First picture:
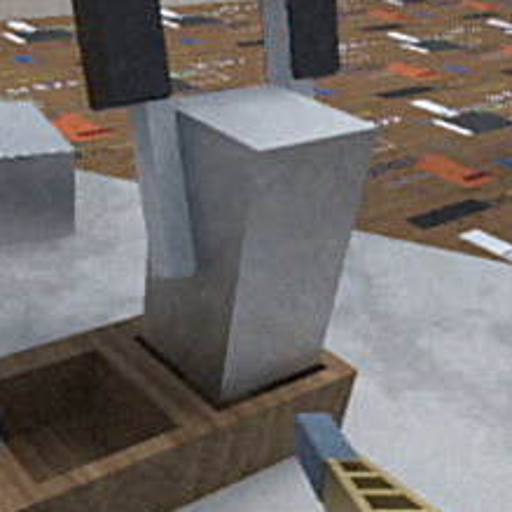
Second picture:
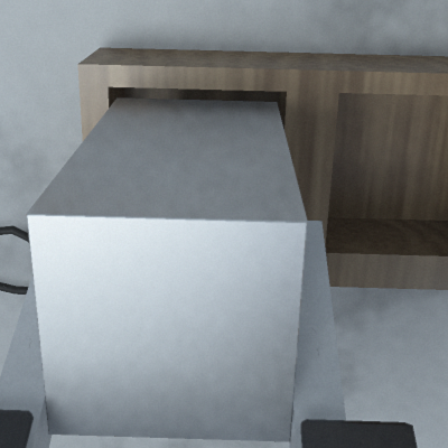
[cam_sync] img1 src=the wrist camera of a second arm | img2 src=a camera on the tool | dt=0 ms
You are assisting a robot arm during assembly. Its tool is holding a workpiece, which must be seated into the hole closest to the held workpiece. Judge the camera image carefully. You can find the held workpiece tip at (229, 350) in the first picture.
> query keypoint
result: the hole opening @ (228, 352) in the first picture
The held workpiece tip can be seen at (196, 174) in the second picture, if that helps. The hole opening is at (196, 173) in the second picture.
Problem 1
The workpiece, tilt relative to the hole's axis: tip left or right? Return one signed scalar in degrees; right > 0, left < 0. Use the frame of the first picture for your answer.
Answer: 0
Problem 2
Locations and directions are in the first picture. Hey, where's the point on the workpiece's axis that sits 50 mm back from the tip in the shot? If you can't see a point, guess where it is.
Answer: (250, 213)
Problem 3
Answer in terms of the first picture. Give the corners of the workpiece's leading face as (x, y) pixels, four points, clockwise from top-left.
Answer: (141, 337), (237, 306), (318, 364), (219, 403)
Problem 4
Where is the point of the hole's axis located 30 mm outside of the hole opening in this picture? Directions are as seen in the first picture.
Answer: (240, 275)
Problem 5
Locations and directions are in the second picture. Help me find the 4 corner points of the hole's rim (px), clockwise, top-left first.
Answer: (107, 86), (286, 91), (277, 251), (115, 247)
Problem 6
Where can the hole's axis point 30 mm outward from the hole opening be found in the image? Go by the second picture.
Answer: (189, 215)
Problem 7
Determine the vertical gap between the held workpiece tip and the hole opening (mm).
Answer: 1 mm
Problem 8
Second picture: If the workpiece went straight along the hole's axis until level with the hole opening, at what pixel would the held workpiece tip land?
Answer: (196, 173)
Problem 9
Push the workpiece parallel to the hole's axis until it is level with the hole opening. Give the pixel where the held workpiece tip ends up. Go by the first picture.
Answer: (228, 352)
